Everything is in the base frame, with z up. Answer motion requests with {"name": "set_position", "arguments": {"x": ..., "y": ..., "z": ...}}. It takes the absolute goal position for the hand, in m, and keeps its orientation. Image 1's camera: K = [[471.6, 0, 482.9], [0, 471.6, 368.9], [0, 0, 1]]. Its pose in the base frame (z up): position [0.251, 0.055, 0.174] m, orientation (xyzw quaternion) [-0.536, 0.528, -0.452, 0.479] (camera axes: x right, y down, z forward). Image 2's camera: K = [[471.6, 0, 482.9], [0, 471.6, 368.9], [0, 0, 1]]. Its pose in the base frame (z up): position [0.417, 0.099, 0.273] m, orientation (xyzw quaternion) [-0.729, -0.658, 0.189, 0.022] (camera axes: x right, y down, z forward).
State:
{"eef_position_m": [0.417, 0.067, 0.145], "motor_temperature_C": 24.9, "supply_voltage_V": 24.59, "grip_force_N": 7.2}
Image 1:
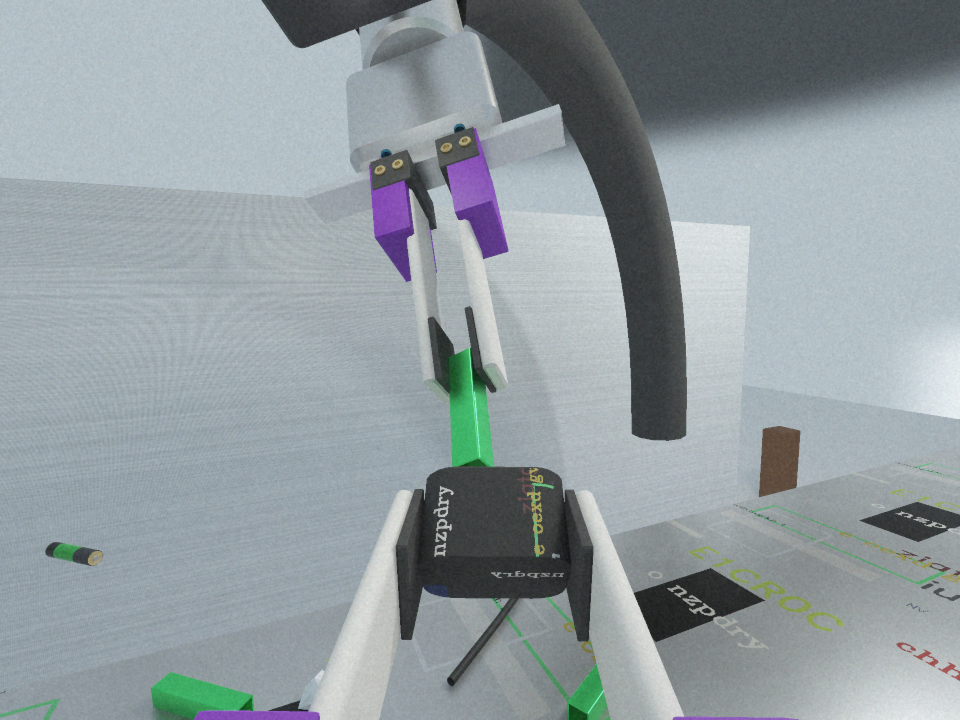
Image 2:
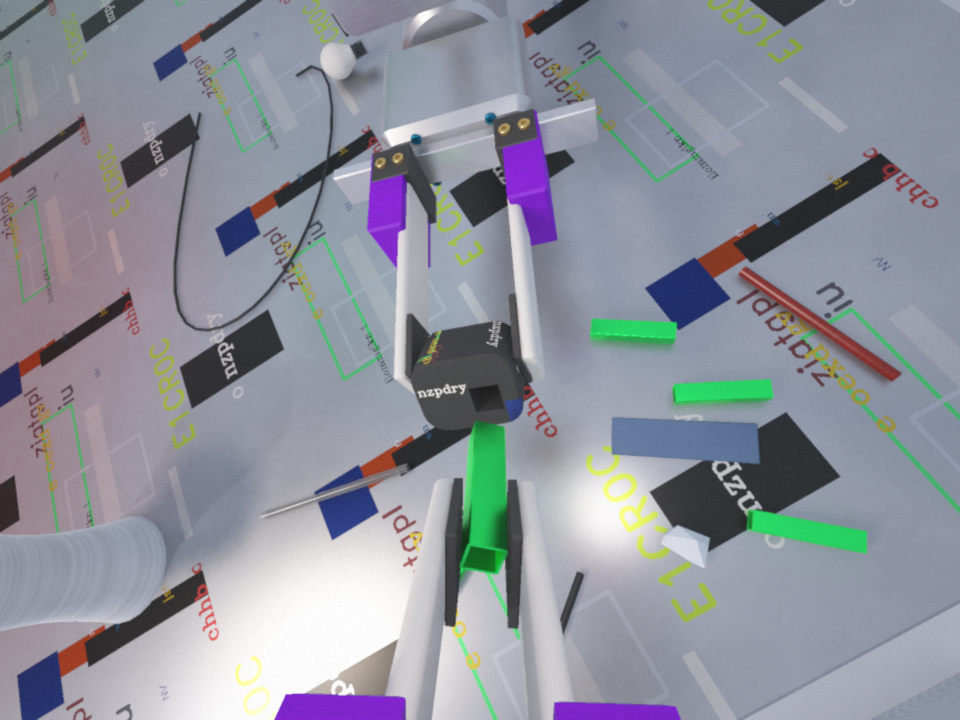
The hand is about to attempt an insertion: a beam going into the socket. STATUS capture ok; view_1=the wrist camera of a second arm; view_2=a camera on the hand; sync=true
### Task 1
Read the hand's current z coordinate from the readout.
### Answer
0.145
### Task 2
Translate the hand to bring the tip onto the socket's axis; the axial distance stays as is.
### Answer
{"name": "set_position", "arguments": {"x": 0.413, "y": 0.067, "z": 0.149}}
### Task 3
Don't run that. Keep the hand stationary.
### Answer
{"name": "set_position", "arguments": {"x": 0.417, "y": 0.067, "z": 0.145}}
